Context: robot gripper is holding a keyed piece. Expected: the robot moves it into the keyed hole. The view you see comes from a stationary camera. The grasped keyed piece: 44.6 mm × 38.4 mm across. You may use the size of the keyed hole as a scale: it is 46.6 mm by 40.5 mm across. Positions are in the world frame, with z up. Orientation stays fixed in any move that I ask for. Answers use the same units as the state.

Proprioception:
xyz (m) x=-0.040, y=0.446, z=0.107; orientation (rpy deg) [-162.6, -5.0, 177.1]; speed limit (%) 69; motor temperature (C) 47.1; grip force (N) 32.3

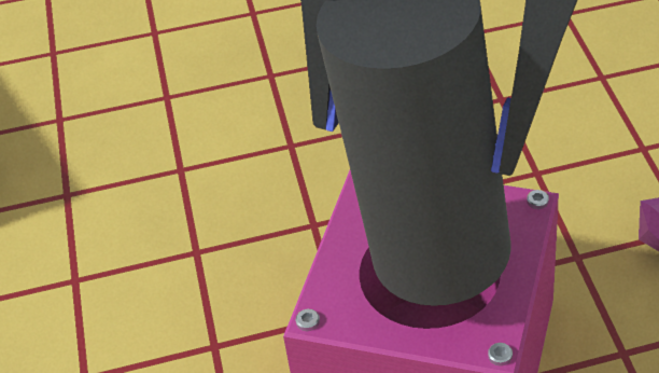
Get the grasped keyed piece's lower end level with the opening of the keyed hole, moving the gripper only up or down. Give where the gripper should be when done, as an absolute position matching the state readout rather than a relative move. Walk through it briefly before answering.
Now at x=-0.040, y=0.446, z=0.107
Move by x=0.000, y=0.000, z=-0.013
x: -0.040 + 0.000 = -0.040
y: 0.446 + 0.000 = 0.446
z: 0.107 - 0.013 = 0.094
Answer: x=-0.040, y=0.446, z=0.094

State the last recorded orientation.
[-162.6, -5.0, 177.1]

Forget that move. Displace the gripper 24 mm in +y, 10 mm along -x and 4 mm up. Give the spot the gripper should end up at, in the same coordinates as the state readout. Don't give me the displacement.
x=-0.050, y=0.470, z=0.111
